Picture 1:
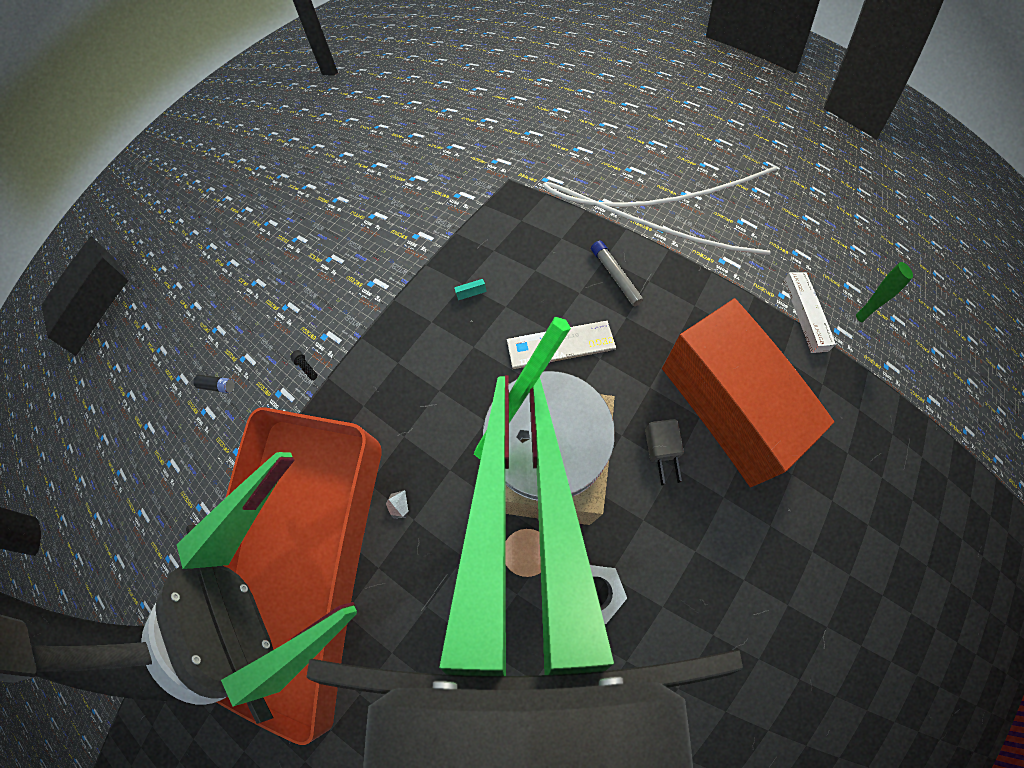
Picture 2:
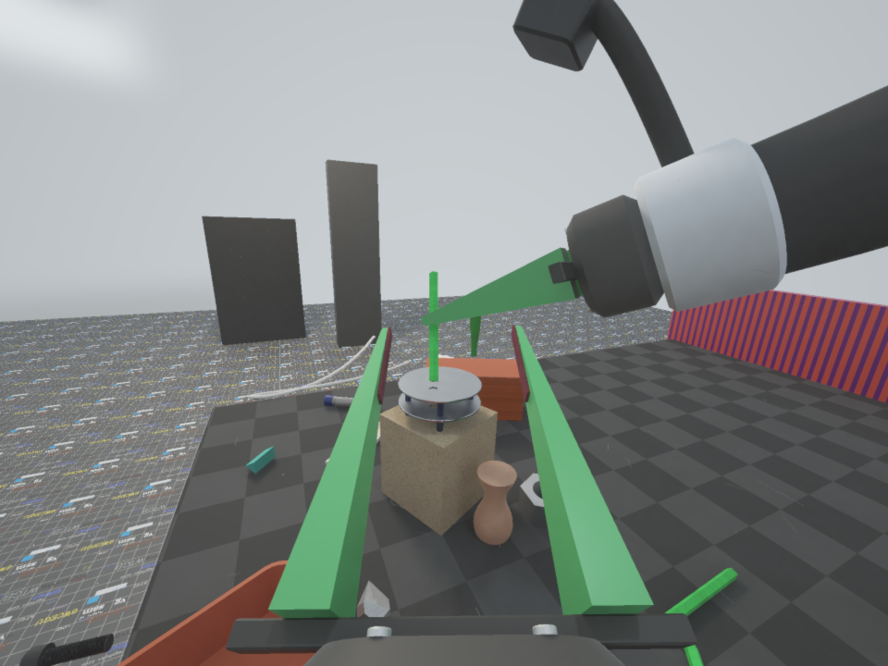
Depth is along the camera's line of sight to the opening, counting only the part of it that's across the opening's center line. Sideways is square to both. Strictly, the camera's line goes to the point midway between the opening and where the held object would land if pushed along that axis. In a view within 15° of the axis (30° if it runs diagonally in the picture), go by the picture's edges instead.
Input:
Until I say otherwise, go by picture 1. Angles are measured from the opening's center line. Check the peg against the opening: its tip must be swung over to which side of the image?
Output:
Right

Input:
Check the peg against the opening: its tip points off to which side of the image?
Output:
Left

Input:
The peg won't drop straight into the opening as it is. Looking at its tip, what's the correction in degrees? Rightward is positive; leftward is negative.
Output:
+31°

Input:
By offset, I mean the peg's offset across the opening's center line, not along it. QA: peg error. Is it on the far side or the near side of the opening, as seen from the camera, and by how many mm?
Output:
Near side, 5.5 mm

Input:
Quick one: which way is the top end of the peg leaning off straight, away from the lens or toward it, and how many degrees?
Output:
Away from the lens, 9°

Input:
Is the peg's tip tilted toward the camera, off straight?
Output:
Yes.

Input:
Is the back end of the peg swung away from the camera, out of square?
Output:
Yes

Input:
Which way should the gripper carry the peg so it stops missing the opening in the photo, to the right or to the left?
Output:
It should carry it to the right.

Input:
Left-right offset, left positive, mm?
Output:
22.3 mm

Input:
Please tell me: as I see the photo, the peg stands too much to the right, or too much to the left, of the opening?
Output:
Too much to the left

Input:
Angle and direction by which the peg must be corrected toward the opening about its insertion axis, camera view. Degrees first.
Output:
10° clockwise

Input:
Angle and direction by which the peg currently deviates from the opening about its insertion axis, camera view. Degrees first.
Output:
10° counterclockwise

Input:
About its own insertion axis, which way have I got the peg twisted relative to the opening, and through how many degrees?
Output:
Counterclockwise, through 10 degrees.
